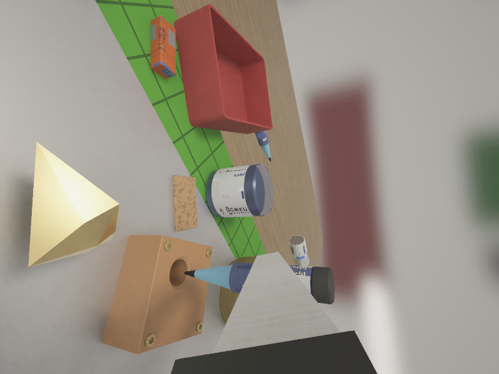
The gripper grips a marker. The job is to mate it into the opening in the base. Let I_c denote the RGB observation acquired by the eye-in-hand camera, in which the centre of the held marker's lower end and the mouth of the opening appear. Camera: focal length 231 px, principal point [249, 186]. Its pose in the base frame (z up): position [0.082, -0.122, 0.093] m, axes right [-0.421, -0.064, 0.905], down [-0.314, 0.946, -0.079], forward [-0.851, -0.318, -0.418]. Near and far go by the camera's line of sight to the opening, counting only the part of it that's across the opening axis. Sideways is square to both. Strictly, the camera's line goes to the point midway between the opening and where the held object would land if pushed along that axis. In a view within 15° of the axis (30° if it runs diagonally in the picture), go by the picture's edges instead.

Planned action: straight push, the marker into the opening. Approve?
Yes. It's lined up and straight, so guide it straight in.
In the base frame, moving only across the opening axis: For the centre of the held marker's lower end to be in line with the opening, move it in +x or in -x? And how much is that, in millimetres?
-x, 0.1 mm
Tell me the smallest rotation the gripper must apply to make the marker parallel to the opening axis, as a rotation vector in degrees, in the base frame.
[0, 0, 0]
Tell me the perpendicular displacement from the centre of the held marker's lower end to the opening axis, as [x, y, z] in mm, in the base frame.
[-0.1, 0.0, 0.0]
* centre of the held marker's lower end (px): [185, 272]
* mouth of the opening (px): [180, 272]
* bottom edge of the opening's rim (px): [178, 286]
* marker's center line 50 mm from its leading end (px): [255, 278]
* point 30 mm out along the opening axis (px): [219, 276]
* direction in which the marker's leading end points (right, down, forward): [-0.90, 0.09, 0.42]
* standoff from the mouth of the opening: 3.6 mm
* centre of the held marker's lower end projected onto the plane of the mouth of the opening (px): [180, 272]
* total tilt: 1°
